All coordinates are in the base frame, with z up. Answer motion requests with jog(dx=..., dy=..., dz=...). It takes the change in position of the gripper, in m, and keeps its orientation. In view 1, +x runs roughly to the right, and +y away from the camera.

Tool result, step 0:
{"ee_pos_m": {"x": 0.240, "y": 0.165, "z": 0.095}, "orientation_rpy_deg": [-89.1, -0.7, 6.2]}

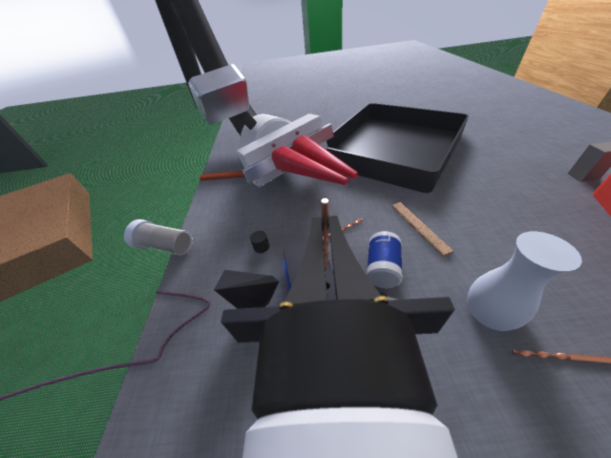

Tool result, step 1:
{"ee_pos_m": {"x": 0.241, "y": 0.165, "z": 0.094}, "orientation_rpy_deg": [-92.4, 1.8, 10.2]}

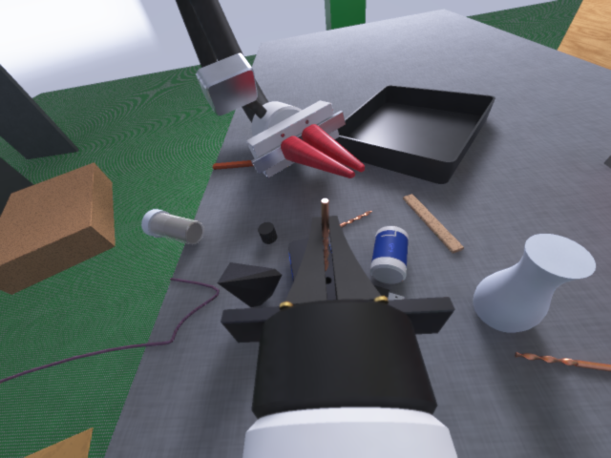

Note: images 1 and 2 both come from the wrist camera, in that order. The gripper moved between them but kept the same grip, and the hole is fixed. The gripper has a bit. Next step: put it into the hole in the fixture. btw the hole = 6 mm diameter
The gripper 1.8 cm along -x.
jog(dx=-0.018, dy=0.000, dz=0.000)
